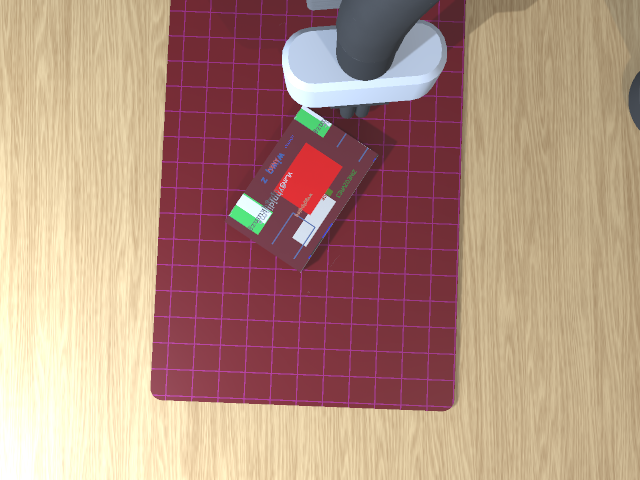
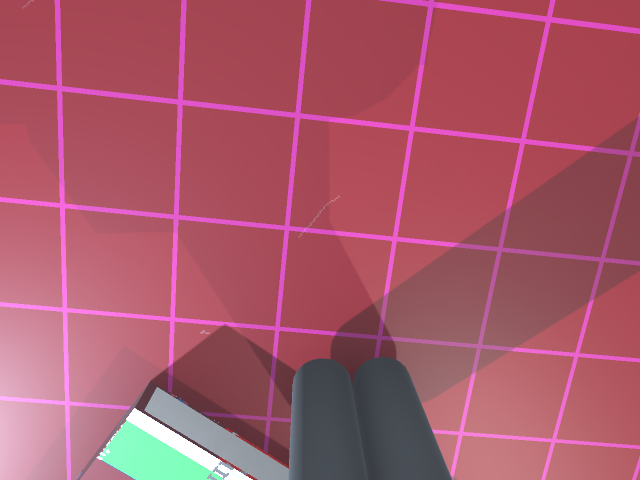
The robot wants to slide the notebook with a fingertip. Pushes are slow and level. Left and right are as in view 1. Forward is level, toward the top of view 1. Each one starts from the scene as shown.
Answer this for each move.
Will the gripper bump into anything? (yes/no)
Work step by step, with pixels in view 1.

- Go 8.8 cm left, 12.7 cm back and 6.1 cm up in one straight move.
Path of the gripper's tip: (353, 106) to (255, 234)
Height above the table: 0.5 cm to 6.6 cm
After 1.3 cm, a finger hits the notebook at (336, 126).
Answer: yes

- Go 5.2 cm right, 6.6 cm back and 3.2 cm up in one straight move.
Path of the gripper's tip: (353, 106) to (413, 169)
Height above the table: 0.5 cm to 3.7 cm
Nothing is in the way.
Answer: no

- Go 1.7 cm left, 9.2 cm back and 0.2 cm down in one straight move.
Path of the gripper's tip: (353, 106) to (335, 201)
Height above the table: 0.5 cm to 0.3 cm
After 1.3 cm, a finger hits the notebook at (341, 129).
Answer: yes
